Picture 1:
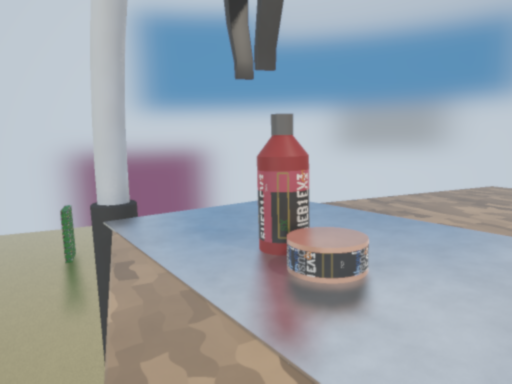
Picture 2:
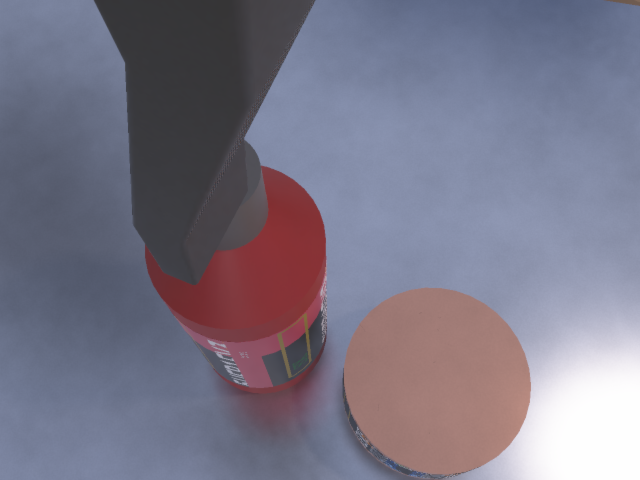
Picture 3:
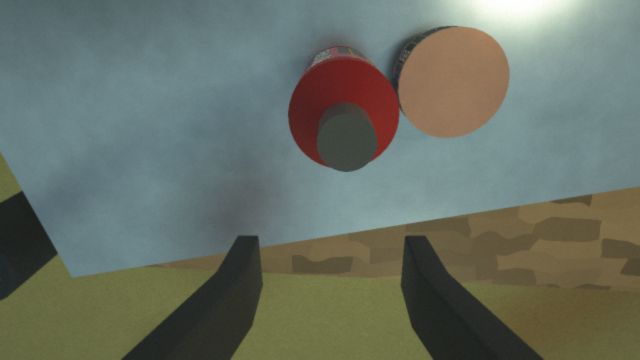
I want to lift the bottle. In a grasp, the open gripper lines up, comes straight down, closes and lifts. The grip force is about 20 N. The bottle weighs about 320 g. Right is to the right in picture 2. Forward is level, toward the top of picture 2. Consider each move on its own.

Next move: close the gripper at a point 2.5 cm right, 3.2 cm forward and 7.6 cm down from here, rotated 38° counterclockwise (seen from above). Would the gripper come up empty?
No

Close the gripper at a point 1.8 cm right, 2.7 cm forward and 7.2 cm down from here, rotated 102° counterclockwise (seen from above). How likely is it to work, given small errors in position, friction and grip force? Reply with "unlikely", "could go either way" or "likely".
likely

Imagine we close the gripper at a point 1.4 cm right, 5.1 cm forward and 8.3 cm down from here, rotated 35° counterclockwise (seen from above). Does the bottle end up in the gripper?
No.

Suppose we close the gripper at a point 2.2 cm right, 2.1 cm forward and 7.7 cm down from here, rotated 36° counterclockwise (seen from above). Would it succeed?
Yes.

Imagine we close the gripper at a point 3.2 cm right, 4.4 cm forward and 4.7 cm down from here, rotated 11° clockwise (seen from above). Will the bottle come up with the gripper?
No

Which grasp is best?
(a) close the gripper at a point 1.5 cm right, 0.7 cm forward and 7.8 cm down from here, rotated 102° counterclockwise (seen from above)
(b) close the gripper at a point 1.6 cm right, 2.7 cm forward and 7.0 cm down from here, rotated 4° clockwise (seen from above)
(b)

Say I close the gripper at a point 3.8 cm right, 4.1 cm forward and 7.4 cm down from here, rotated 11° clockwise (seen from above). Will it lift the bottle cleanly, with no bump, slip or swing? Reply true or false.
false

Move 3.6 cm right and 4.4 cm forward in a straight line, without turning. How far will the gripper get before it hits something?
All the way

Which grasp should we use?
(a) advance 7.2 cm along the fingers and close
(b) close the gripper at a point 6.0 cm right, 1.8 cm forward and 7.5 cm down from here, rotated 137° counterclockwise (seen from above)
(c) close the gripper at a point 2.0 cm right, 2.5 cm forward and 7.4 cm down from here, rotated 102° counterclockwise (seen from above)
(c)

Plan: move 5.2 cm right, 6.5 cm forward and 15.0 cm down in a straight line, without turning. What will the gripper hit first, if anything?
The bottle

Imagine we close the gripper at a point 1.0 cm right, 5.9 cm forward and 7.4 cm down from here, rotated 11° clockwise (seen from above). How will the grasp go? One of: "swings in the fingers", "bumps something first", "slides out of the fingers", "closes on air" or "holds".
bumps something first
